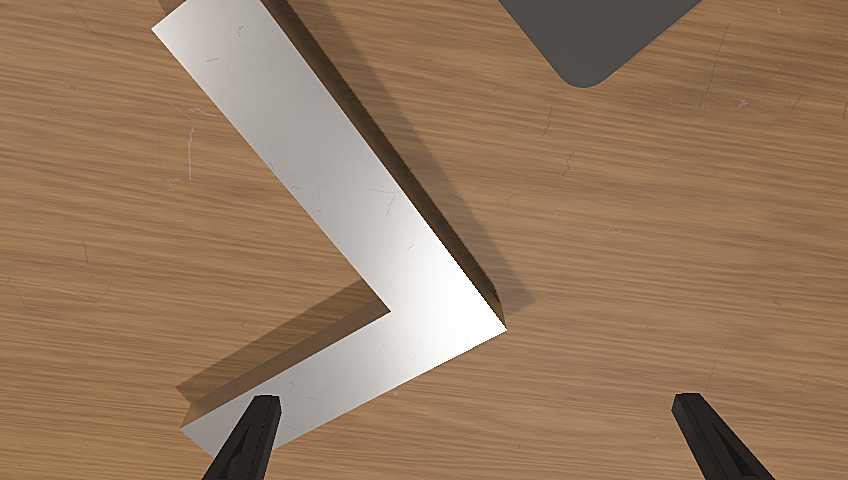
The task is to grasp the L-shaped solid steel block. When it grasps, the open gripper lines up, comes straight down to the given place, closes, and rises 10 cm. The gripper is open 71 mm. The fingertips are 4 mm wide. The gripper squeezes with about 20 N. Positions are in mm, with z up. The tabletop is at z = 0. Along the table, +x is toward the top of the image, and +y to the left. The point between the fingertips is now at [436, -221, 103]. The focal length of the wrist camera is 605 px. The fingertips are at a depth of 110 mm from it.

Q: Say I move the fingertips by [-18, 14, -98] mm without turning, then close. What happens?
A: It swings in the fingers, since they grip too far from its center of mass.

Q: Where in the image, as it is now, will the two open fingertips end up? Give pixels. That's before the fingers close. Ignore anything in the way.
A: [305, 232] and [516, 232]
